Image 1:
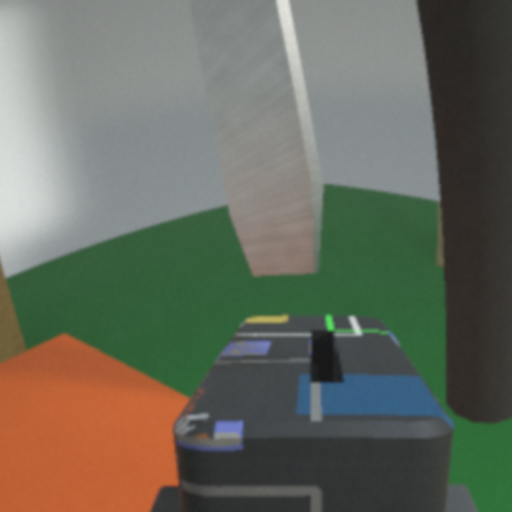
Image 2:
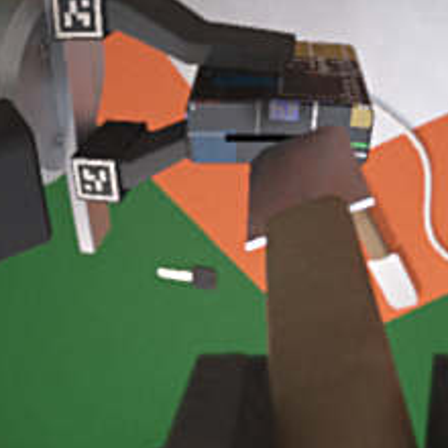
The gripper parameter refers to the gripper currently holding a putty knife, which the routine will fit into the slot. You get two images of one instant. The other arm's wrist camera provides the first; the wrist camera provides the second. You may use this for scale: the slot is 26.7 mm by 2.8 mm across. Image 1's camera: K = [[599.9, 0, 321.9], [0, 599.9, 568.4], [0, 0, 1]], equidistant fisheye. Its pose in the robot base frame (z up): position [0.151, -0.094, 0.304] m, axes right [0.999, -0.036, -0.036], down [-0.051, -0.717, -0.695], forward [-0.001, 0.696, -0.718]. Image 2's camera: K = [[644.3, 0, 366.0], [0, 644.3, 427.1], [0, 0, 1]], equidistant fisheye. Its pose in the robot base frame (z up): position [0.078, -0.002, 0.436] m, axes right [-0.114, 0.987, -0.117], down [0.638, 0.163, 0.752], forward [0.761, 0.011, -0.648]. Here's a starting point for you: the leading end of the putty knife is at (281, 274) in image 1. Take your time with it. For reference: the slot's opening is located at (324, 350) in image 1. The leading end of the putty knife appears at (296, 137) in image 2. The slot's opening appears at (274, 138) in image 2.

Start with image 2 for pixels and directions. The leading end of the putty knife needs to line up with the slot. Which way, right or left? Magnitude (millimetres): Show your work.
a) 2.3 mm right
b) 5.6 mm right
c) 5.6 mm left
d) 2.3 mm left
Tip at (296, 137), slot at (274, 138)
Gap along the axis ≈ 7.6 mm
Pushed straight in, it lands at (295, 124)
Its miss has a component of 21.0 px right
Scale that way ≈ 3.77 px/mm
Offset = 21.0 / 3.77 = 5.6 mm
Final answer: c

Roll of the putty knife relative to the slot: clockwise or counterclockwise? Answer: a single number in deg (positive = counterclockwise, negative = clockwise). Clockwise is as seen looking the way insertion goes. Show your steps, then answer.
Across its tip, its midline runs from (264, 149) to (328, 125)
Matched to the slot, that would run from (261, 136) to (329, 138)
So it's rolled about 24° counterclockwise
Final answer: 24

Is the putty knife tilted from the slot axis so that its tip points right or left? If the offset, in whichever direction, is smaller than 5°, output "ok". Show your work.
Tip at (296, 137)
50 mm back along its center line: (308, 217)
If it were straight, that would be at (303, 254)
The difference has a component of 5.7 px right
At about 5.22 px/mm, that's 5.7 / 5.22 = 1.1 mm
Its rear end leans asin(1.1 / 50) = 1° that way, so its tip points left
Final answer: ok

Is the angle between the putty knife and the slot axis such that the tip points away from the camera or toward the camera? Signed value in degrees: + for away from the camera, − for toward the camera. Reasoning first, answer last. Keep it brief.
If it were straight, the putty knife would be seen about 27° from end-on
It's seen about 18° from end-on
Its rear end leans 27 - 18 = 9° toward the camera, so its tip points away from the camera
Final answer: 9

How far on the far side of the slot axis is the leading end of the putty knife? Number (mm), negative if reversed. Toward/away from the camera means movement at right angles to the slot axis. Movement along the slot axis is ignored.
-4.0

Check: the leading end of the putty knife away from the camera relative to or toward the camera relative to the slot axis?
Toward
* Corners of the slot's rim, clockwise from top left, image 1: (310, 329), (334, 329), (344, 383), (309, 383)
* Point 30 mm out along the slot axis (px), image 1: (326, 61)
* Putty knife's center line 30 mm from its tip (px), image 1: (233, 18)
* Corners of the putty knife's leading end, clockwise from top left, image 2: (263, 148), (327, 124), (328, 126), (264, 150)
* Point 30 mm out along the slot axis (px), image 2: (274, 197)
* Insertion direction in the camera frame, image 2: [-0.11, -0.80, 0.59]
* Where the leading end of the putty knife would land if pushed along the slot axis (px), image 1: (282, 341)
